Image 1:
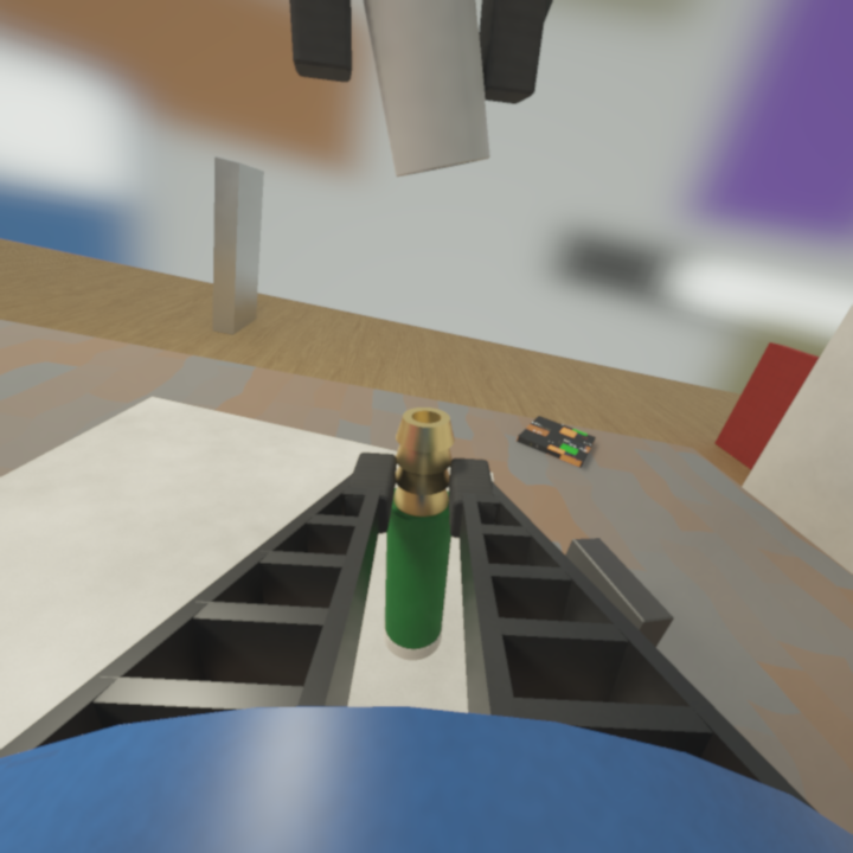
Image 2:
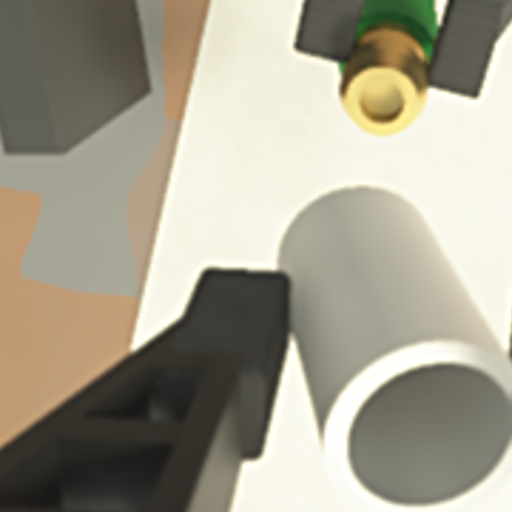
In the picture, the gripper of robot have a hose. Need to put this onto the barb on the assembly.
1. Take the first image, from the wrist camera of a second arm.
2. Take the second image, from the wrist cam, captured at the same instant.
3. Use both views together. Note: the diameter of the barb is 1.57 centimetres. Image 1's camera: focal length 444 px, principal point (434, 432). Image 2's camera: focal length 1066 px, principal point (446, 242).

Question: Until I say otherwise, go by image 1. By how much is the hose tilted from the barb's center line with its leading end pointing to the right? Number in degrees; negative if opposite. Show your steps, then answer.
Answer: Leading end at (442, 168)
20 mm back along its center line: (425, 44)
If it were straight, that would be at (450, 44)
The difference has a component of 25.1 px to the left
At about 5.36 px/mm, that's 25.1 / 5.36 = 4.7 mm
Its back end leans asin(4.7 / 20) = 14° that way, so its leading end points to the right
Answer: 14
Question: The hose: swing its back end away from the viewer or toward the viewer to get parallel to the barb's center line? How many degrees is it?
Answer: 4° away
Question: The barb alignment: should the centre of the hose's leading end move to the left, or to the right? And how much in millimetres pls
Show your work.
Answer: Leading end at (442, 168), barb at (426, 416)
Gap along the axis ≈ 55.7 mm
Pushed straight on, it lands at (427, 412)
Its miss has a component of 0.2 px to the right
Scale that way ≈ 3.83 px/mm
Offset = 0.2 / 3.83 = 0.1 mm
Answer: 0.1 mm left
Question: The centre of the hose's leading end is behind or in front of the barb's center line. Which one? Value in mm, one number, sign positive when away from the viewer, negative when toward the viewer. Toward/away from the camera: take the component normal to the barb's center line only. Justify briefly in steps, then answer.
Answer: Image 1: leading end at (442, 168), barb at (426, 416)
Image 2: leading end at (356, 259), barb at (381, 102)
Let g be the gap along the axis, d the offset away from image 1's camera, and s the offset to the right in image 1
s ≈ 0.1 mm
In image 1 it looks 51.8 mm out along the axis: 0.91 g + 0.42 d = 51.8
In image 2 it looks 19.5 mm out along the axis: 0.3 g + 0.95 d - 0.11 s = 19.5
Solving: g = 55.5 mm, d = 3.0 mm
Answer: 3.0
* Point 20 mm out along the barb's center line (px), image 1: (431, 340)
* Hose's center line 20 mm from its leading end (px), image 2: (389, 338)
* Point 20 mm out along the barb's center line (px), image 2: (376, 141)
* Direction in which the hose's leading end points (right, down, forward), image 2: [-0.25, -0.41, 0.88]
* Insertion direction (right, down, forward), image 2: [-0.01, -0.42, 0.91]
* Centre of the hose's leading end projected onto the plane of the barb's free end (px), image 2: (377, 117)
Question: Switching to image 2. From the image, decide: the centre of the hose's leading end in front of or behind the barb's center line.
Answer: Behind
